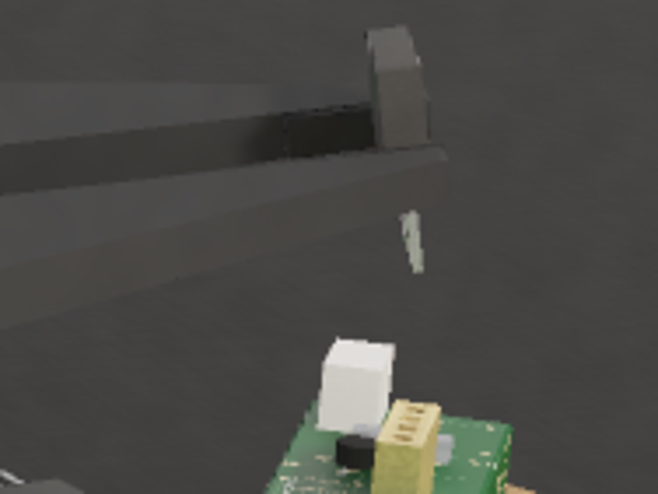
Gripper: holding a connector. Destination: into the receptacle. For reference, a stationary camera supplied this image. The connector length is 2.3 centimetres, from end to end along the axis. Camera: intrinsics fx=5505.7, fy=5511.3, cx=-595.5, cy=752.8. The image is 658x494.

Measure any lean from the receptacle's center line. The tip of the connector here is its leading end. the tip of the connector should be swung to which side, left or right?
left

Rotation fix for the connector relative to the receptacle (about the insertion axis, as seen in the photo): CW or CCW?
CW

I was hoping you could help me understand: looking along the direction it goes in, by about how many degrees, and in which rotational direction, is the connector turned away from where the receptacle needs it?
12.9° counterclockwise

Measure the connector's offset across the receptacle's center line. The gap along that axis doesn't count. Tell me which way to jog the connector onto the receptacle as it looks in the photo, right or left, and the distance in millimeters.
Right, 1.5 millimeters

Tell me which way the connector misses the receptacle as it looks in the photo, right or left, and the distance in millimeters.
Left, 1.5 millimeters

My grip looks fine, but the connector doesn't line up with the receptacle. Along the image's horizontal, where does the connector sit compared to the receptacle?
To the left of it.
